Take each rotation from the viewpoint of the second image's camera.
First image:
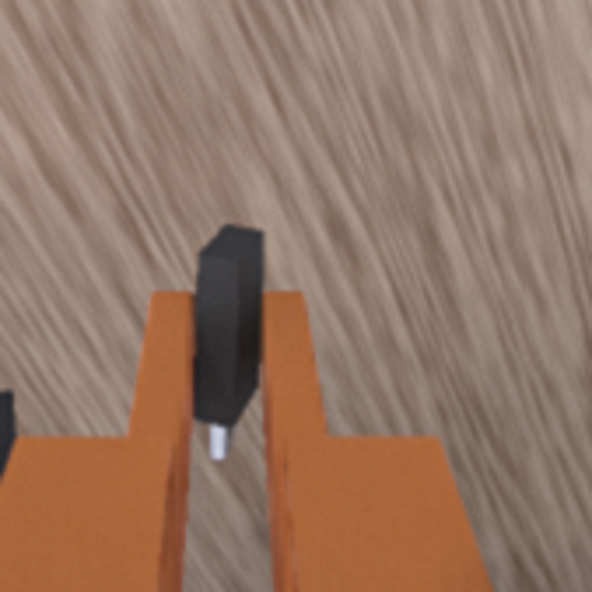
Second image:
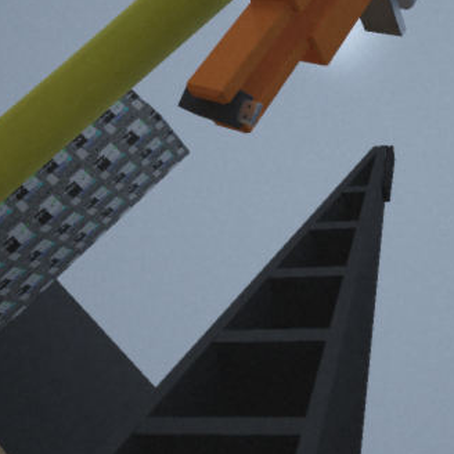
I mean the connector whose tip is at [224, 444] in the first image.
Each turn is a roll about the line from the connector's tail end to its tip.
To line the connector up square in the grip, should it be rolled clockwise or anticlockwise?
clockwise
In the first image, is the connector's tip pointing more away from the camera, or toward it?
away
